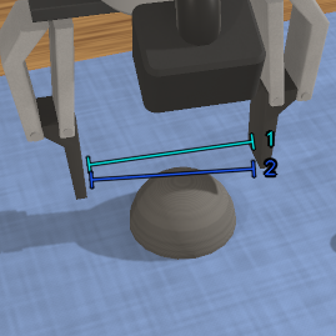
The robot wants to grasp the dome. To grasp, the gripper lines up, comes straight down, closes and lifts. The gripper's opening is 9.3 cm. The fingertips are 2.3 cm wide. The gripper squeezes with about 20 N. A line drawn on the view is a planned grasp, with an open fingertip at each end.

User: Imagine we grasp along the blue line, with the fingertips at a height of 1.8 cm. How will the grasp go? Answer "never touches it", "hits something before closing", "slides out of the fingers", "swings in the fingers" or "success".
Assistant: slides out of the fingers
